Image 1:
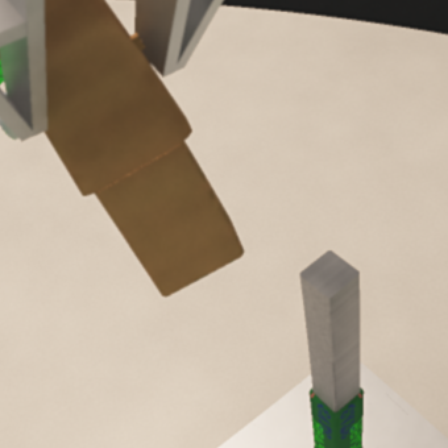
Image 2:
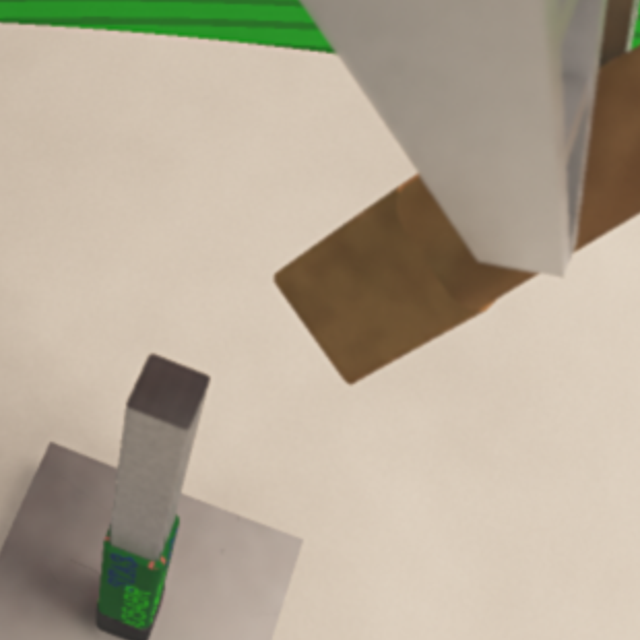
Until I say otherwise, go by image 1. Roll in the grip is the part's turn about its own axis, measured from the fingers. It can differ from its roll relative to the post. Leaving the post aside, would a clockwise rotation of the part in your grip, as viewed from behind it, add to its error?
Yes

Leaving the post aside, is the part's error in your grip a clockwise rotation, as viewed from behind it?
Yes

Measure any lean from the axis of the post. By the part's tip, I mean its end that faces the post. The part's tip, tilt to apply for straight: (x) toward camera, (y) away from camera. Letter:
y

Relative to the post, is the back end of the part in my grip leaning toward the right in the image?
No

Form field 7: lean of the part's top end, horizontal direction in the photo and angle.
Left, 16°

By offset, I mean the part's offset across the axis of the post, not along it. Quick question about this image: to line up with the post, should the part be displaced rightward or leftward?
It should be displaced rightward.

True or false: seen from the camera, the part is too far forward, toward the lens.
False

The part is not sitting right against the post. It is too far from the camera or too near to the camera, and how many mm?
Too far from the camera, by 3 mm.

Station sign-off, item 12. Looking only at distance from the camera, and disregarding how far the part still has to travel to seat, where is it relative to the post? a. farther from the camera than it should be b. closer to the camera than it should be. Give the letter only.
a

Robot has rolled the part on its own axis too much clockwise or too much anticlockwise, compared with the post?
clockwise

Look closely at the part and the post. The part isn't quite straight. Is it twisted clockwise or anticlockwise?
clockwise

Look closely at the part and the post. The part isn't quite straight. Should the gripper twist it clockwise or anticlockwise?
anticlockwise
